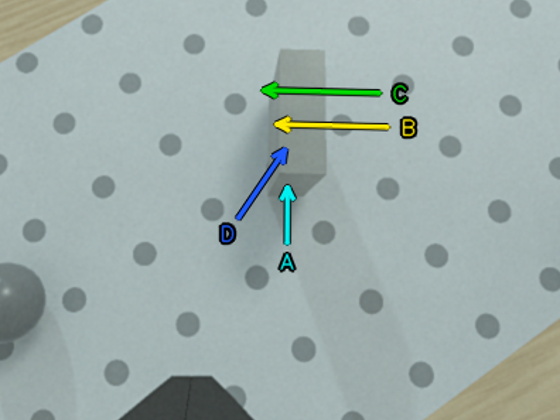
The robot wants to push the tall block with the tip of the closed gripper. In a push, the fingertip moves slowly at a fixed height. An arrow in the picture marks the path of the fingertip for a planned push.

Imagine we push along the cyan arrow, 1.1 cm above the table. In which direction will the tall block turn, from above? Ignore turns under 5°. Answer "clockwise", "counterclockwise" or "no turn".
no turn
